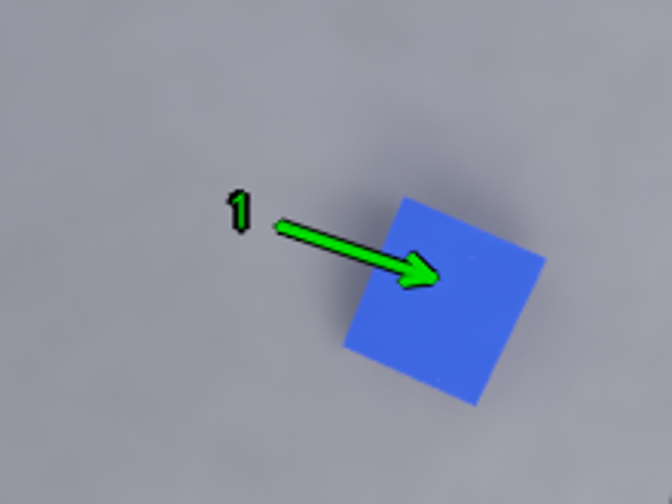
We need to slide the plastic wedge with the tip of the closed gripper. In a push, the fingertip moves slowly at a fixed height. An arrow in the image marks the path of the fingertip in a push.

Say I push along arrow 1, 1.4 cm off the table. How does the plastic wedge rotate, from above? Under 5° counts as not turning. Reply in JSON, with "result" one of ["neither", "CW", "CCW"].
{"result": "neither"}
